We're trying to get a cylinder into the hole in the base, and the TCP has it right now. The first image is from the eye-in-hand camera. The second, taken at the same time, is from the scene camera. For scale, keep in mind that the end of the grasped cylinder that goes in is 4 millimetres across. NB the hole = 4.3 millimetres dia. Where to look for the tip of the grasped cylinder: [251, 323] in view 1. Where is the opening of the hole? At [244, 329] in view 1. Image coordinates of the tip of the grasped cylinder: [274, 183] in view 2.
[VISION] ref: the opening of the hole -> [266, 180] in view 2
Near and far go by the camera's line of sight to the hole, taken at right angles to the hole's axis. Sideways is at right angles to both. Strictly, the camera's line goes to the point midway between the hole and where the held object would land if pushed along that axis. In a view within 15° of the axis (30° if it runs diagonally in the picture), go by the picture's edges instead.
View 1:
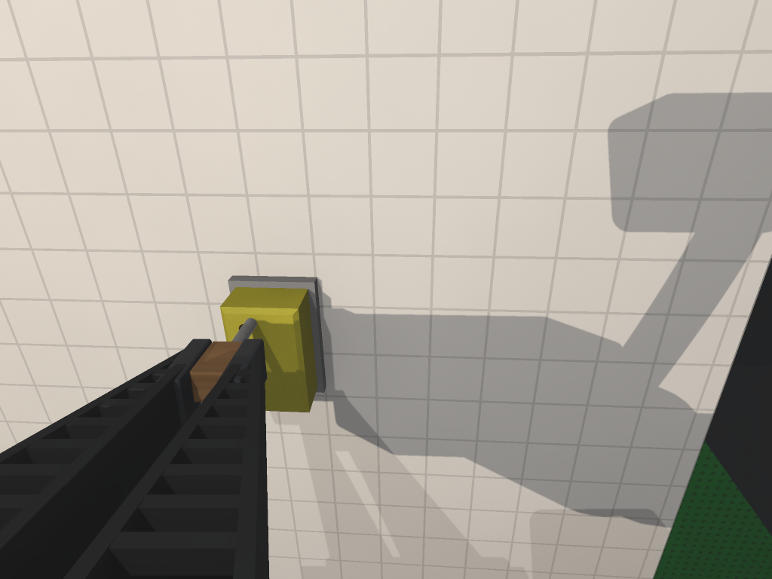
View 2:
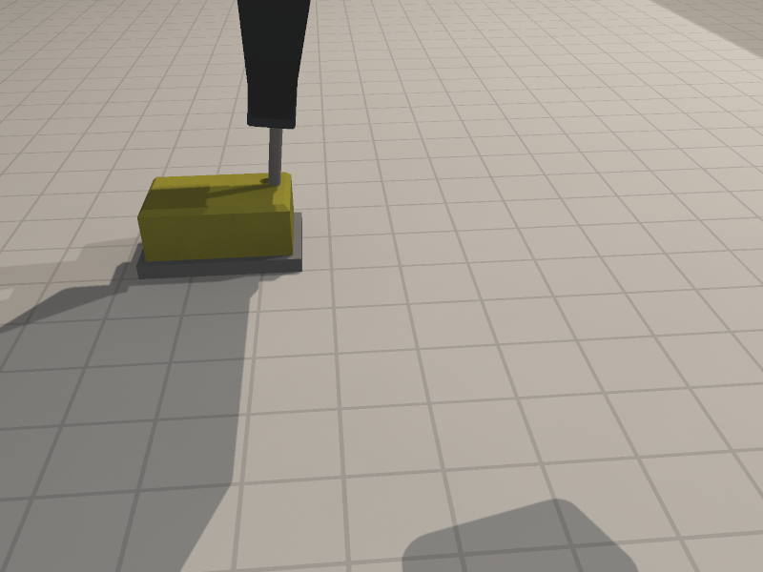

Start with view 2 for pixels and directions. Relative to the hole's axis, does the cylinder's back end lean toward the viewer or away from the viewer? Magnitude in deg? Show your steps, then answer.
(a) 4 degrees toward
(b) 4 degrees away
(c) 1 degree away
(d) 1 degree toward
If it were straight, the cylinder would be seen about 66° from end-on
It's seen about 62° from end-on
Its back end leans 66 - 62 = 4° toward the viewer, so its tip points away from the viewer
Answer: a
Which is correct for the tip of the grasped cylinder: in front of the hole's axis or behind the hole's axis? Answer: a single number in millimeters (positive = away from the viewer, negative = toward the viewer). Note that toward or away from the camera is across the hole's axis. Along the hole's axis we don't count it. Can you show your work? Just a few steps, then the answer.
View 2: tip at [274, 183], hole at [266, 180]
View 1: tip at [251, 323], hole at [244, 329]
Let g be the gap along the axis, d the offset away from view 2's camera, and s the offset to the right in view 2
s ≈ 2.6 mm
In view 2 it looks -0.9 mm out along the axis: 0.91 g + 0.41 d = -0.9
In view 1 it looks 0.7 mm across the axis (right is positive): -0.77 d - 0.64 s = 0.7
Solving: g = 0.4 mm, d = -3.1 mm
Answer: -3.1
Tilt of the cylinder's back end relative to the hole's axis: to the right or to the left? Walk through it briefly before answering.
Tip at [274, 183]
10 mm back along its center line: [275, 155]
If it were straight, that would be at [271, 154]
The difference has a component of 3.4 px to the right
At about 3.17 px/mm, that's 3.4 / 3.17 = 1.1 mm
Its back end leans asin(1.1 / 10) = 6° that way, so its tip points to the left
Answer: right
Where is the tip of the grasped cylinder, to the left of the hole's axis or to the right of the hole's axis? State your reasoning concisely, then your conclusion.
Tip at [274, 183], hole at [266, 180]
Gap along the axis ≈ 0.4 mm
Pushed straight in, it lands at [274, 184]
Its miss has a component of 7.9 px to the right
Scale that way ≈ 3.08 px/mm
Offset = 7.9 / 3.08 = 2.6 mm
Answer: right
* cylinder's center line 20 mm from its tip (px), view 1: [233, 349]
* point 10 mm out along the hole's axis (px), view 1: [234, 344]
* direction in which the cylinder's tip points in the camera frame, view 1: [0.00, -0.34, 0.94]
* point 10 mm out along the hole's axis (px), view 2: [263, 152]
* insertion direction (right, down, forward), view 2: [0.01, 0.84, 0.54]
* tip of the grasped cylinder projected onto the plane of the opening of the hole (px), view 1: [251, 322]
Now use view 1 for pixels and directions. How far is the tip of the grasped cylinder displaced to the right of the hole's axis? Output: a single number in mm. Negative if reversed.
0.7
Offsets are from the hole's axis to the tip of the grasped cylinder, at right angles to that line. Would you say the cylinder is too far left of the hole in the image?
No
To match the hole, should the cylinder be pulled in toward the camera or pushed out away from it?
Pushed out
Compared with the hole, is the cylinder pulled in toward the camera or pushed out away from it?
Pulled in
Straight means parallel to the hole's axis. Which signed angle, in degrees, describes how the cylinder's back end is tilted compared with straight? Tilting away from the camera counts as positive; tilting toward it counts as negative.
-8°
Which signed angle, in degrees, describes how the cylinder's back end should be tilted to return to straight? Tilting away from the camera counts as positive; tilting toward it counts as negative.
+8°
